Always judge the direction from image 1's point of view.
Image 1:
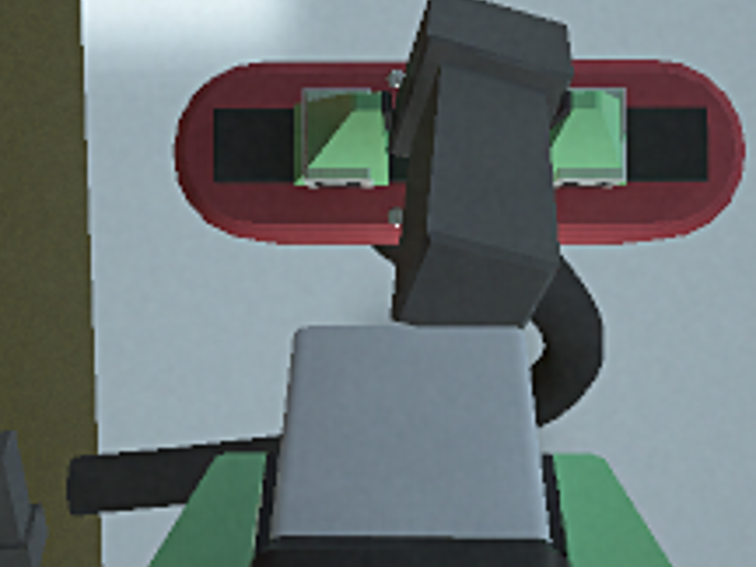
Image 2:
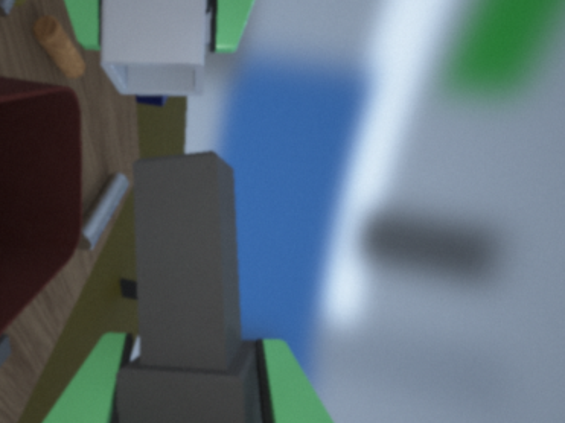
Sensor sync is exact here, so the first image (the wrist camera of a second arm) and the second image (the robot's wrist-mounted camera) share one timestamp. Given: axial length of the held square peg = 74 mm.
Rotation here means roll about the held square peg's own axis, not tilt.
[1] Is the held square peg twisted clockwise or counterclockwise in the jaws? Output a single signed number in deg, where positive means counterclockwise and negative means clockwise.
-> -16
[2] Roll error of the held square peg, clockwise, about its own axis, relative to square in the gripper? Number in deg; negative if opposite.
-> 16
